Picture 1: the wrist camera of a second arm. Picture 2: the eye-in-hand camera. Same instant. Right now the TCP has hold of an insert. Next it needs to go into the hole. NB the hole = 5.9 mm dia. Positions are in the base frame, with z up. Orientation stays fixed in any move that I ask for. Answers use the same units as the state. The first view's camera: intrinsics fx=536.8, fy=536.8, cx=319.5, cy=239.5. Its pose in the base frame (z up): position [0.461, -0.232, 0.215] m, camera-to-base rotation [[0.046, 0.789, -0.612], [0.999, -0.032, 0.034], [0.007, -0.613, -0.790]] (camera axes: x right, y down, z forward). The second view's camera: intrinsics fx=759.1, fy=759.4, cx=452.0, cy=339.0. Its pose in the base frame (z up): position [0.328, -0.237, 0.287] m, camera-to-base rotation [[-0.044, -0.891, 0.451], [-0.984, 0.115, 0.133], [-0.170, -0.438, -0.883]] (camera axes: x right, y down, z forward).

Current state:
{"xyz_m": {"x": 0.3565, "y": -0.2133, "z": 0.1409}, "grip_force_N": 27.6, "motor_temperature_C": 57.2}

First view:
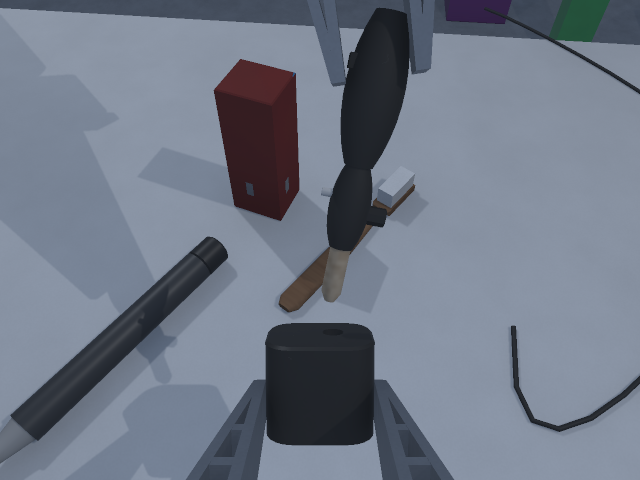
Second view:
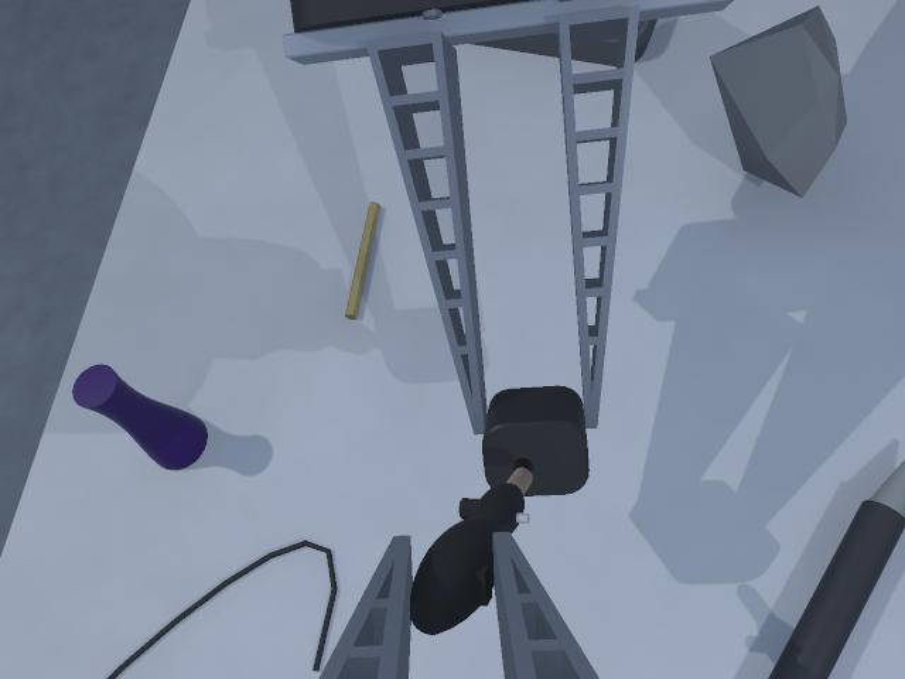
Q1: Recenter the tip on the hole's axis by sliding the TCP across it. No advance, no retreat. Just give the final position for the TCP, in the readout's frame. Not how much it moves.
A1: {"x": 0.3543, "y": -0.2121, "z": 0.1387}
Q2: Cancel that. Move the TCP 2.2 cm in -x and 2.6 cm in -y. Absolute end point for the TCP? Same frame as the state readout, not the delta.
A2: {"x": 0.3345, "y": -0.2393, "z": 0.1409}
